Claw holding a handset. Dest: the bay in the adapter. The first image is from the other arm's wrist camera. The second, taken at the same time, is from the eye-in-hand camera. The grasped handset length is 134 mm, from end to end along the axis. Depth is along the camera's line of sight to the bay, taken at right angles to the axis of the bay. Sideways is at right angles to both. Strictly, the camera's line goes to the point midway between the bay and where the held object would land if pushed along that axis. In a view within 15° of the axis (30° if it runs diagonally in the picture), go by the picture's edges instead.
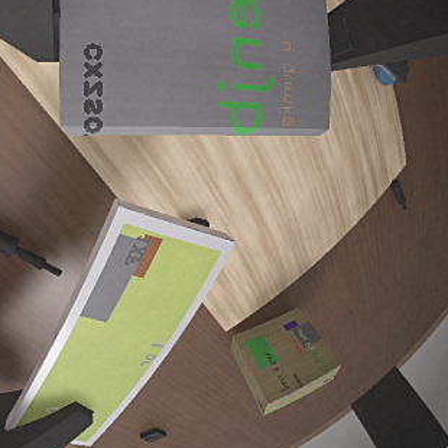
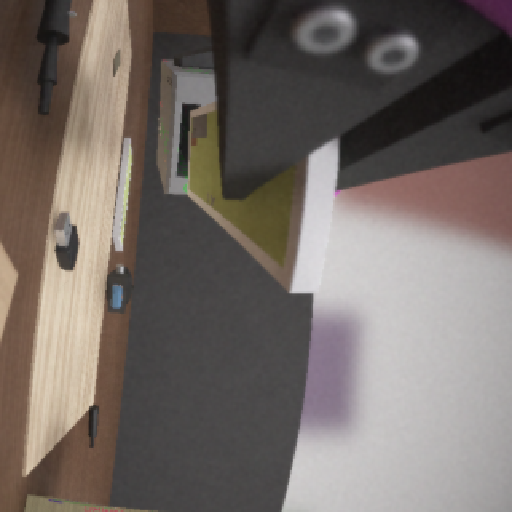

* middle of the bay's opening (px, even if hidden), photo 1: (200, 129)
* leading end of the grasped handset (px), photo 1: (179, 221)
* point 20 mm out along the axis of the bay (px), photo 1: (196, 191)
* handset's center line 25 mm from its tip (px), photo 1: (148, 282)
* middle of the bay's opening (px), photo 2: (187, 141)
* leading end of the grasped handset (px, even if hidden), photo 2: (195, 153)
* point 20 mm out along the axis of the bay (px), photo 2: (193, 153)
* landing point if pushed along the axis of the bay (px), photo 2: (185, 135)
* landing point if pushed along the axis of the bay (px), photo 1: (185, 128)

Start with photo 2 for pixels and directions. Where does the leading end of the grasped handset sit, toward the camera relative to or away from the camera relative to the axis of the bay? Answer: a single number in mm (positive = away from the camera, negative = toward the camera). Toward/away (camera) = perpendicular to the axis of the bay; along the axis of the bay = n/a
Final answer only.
-4.7

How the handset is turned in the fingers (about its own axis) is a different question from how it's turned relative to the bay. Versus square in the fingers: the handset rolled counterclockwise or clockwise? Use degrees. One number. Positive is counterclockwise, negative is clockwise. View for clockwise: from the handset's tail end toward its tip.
-1

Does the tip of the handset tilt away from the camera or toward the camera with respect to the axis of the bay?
away

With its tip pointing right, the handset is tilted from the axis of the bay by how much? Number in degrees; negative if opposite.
-9
